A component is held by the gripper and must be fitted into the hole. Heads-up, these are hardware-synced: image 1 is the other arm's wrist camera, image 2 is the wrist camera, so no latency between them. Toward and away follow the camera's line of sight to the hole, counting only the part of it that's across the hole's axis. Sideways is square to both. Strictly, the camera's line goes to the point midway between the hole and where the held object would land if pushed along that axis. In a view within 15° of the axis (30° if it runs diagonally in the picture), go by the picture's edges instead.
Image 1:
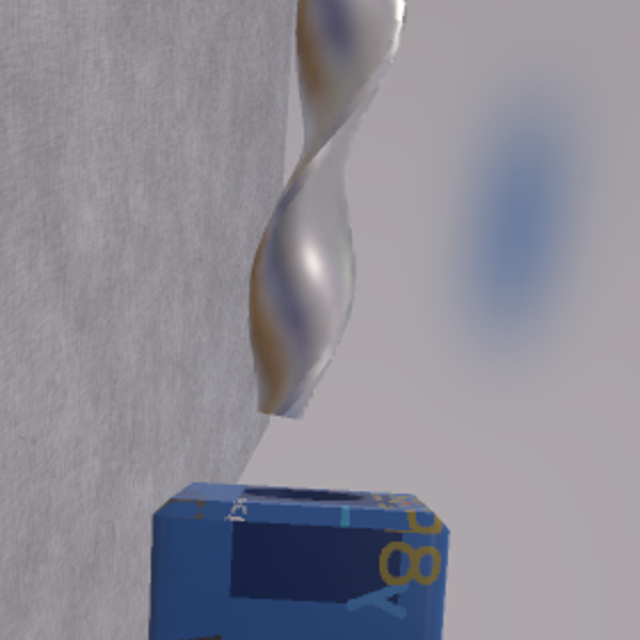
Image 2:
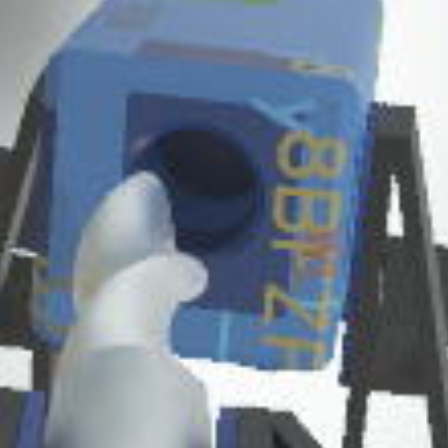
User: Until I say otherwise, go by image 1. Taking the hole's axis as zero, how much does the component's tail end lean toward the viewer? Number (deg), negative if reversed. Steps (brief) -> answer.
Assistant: If it were straight, the component would be seen about 89° from end-on
It's seen about 90° from end-on
Its tail end leans 90 - 89 = 1° away from the viewer, so its leading end points toward the viewer
Answer: -1
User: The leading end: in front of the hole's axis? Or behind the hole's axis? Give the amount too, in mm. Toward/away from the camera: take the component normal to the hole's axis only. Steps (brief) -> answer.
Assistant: Image 1: leading end at (279, 416), hole at (302, 494)
Image 2: leading end at (144, 231), hole at (190, 195)
Let g be the gap along the axis, d the offset away from image 1's camera, and s the offset to the right in image 1
s ≈ -3.0 mm
In image 1 it looks 8.6 mm out along the axis: 1.0 g + 0.07 d = 8.6
In image 2 it looks 5.0 mm out along the axis: 0.29 g - 0.89 d - 0.35 s = 5.0
Solving: g = 8.7 mm, d = -1.6 mm
Answer: 1.6 mm in front
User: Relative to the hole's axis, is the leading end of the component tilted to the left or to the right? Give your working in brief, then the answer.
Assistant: Leading end at (279, 416)
30 mm back along its center line: (328, 142)
If it were straight, that would be at (292, 136)
The difference has a component of 35.7 px to the right
At about 9.21 px/mm, that's 35.7 / 9.21 = 3.9 mm
Its tail end leans asin(3.9 / 30) = 7° that way, so its leading end points to the left
Answer: Left
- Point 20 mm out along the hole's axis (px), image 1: (311, 316)
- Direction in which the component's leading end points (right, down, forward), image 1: [-0.19, 0.97, 0.15]
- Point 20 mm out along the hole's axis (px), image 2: (160, 254)
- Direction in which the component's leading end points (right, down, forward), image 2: [-0.02, -0.32, 0.95]
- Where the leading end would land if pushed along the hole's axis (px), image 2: (158, 206)
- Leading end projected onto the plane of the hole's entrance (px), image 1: (275, 494)
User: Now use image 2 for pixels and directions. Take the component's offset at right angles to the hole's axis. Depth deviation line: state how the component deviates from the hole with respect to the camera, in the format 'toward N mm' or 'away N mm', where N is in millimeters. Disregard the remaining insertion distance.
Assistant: away 2.5 mm
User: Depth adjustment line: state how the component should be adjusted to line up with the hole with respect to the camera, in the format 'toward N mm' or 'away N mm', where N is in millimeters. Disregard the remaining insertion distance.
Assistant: toward 2.5 mm
